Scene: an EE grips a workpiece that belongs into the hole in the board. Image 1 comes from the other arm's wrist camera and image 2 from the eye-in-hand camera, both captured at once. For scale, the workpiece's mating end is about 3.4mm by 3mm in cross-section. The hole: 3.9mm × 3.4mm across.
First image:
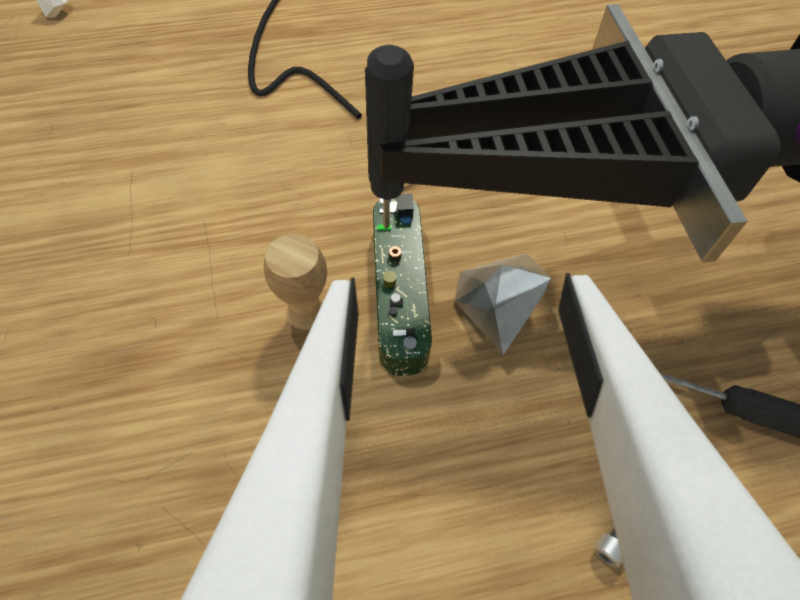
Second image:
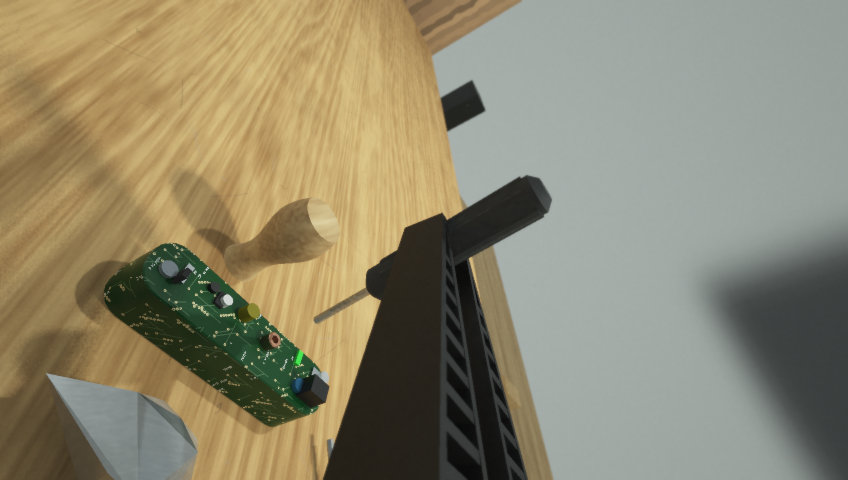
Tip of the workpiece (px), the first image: (386, 225)
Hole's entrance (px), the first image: (395, 251)
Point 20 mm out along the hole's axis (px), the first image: (395, 227)
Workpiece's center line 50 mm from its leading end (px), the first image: (387, 164)
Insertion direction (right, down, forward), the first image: [-0.02, 0.47, 0.88]
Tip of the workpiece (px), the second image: (315, 320)
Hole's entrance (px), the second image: (275, 339)
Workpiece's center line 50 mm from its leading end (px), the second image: (409, 267)
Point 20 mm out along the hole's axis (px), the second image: (312, 323)
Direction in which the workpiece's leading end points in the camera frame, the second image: [-0.80, 0.48, 0.36]
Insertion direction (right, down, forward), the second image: [-0.87, 0.40, 0.30]
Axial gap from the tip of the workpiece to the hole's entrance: 19 mm
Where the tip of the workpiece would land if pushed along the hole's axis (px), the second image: (282, 335)
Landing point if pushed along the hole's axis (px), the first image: (386, 247)
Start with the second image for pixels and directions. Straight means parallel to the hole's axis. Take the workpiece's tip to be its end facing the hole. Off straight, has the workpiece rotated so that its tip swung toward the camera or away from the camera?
Away from the camera
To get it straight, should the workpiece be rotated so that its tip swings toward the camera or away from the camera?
Toward the camera
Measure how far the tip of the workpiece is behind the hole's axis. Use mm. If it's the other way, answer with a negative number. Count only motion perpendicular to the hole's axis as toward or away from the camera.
+5
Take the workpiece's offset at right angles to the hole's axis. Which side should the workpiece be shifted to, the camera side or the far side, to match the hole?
The camera side, 5 mm.
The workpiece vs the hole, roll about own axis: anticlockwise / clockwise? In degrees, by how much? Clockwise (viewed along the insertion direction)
Unclear from this view: probably between 12° clockwise and 25° anticlockwise. A closer look or another angle would help.
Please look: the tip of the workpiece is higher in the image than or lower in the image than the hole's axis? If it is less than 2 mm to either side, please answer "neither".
neither
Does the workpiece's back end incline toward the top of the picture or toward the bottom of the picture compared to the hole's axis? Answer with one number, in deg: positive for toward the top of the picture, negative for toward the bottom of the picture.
+5
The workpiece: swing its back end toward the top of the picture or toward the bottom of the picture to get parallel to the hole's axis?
Down
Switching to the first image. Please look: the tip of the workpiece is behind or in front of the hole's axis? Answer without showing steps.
Behind
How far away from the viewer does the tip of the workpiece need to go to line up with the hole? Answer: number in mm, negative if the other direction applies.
-2
